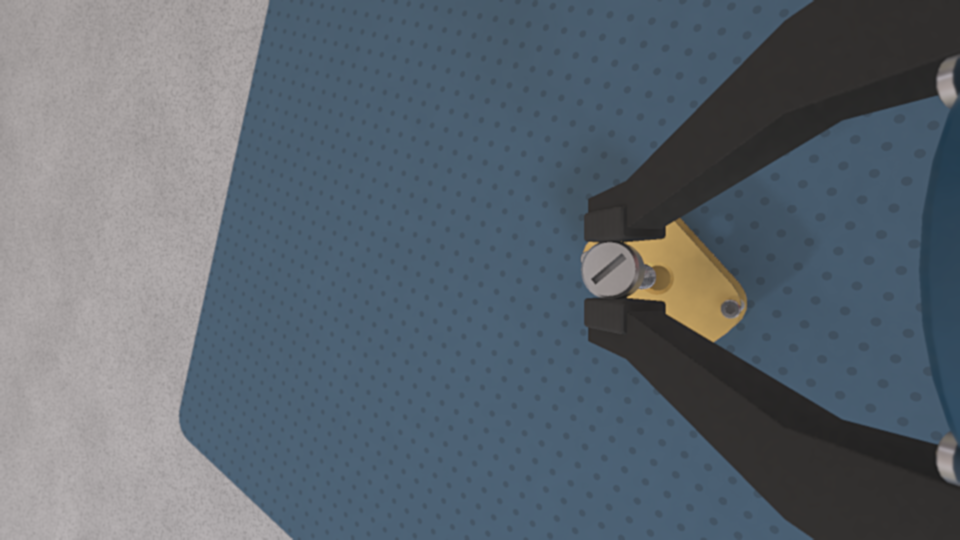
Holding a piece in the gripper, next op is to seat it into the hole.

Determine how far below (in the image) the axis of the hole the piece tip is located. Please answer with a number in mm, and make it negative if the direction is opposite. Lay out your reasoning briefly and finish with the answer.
Tip at (643, 276), hole at (656, 278)
Gap along the axis ≈ 31.1 mm
Pushed straight in, it lands at (665, 274)
Its miss has a component of 3.5 px toward the top of the picture
Scale that way ≈ 2.78 px/mm
Offset = 3.5 / 2.78 = 1.3 mm
Answer: -1.3

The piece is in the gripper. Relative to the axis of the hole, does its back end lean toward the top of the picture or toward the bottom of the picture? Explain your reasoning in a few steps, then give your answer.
Tip at (643, 276)
30 mm back along its center line: (614, 270)
If it were straight, that would be at (613, 279)
The difference has a component of 9.2 px toward the top of the picture
At about 3.81 px/mm, that's 9.2 / 3.81 = 2.4 mm
Its back end leans asin(2.4 / 30) = 5° that way, so its tip points toward the bottom of the picture
Answer: Up

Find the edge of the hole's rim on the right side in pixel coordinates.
(669, 278)

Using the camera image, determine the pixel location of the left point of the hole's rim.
(643, 277)

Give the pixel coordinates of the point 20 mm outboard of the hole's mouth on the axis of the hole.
(642, 279)

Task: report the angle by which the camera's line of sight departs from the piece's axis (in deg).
15

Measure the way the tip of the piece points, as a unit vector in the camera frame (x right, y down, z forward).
[0.51, 0.07, 0.86]
